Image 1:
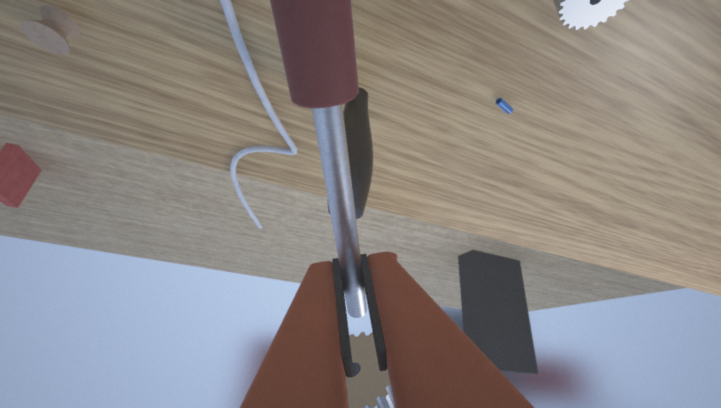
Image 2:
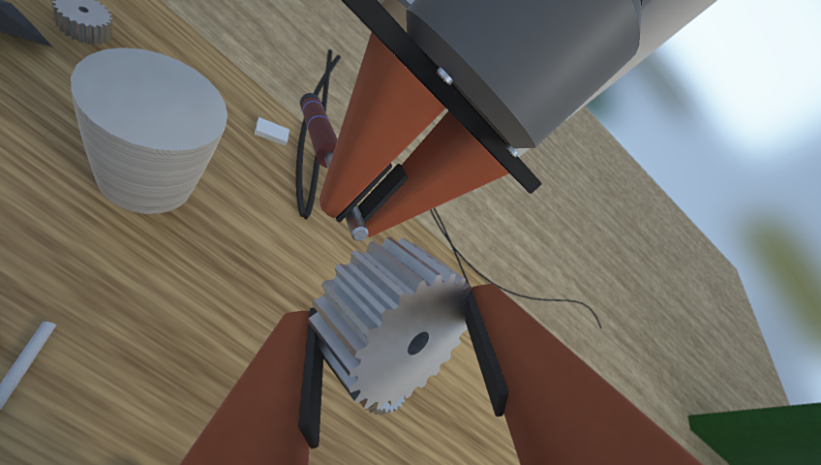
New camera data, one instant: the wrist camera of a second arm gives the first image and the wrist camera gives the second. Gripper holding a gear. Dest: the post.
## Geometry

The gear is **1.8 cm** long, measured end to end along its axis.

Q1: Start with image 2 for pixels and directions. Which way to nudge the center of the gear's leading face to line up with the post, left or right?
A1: right
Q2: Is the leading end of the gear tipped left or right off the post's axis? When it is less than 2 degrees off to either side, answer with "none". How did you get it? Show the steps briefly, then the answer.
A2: Leading end at [373, 299]
10 mm back along its center line: [397, 322]
If it were straight, that would be at [383, 329]
The difference has a component of 14.8 px right
At about 4.24 px/mm, that's 14.8 / 4.24 = 3.5 mm
Its back end leans asin(3.5 / 10) = 20° that way, so its leading end points left
Final answer: left
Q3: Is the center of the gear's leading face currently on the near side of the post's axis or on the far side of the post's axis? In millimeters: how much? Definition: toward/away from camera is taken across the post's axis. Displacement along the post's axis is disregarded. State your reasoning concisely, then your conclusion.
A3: Image 2: leading end at [373, 299], post at [360, 235]
Image 1: leading end at [352, 369], post at [357, 311]
Let g be the gap along the axis, d the offset away from image 2's camera, and s the offset to the right in image 2
s ≈ -2.8 mm
In image 2 it looks 16.7 mm out along the axis: 0.61 g + 0.79 d + 0.01 s = 16.7
In image 1 it looks 19.5 mm out along the axis: 0.6 g - 0.46 d + 0.66 s = 19.5
Solving: g = 32.5 mm, d = -4.0 mm
Final answer: near side, 4.0 mm
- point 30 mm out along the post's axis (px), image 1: [365, 363]
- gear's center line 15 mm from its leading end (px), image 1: [365, 398]
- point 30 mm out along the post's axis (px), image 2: [384, 298]
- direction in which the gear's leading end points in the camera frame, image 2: [-0.63, -0.43, 0.65]
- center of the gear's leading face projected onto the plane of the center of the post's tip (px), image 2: [349, 228]
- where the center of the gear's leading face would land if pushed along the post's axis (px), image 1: [341, 314]
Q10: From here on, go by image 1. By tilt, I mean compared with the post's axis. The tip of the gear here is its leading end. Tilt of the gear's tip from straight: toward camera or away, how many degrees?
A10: Away, 17°
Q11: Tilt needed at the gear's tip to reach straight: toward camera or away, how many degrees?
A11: Toward, 17°
